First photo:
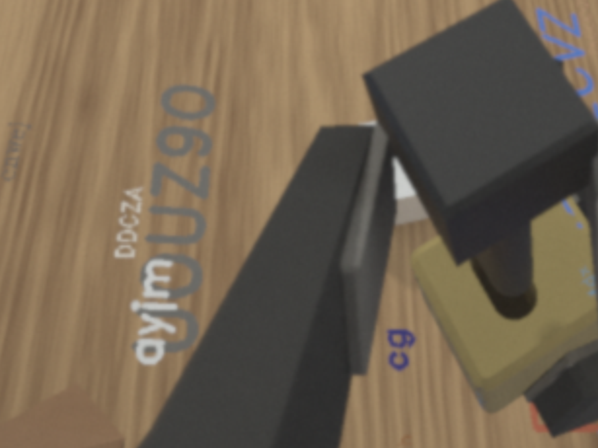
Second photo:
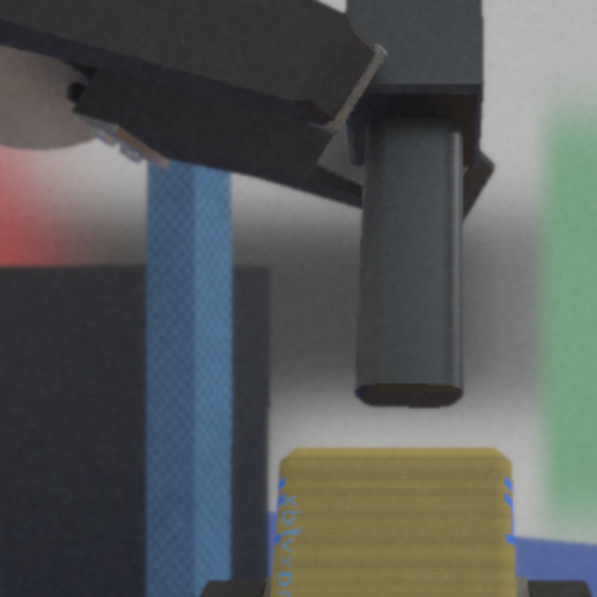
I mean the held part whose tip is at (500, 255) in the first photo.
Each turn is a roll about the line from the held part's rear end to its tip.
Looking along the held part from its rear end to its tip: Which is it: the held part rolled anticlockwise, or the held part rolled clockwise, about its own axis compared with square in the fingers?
Anticlockwise
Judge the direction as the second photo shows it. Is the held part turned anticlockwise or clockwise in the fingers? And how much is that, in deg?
31° clockwise
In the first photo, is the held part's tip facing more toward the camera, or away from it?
Away
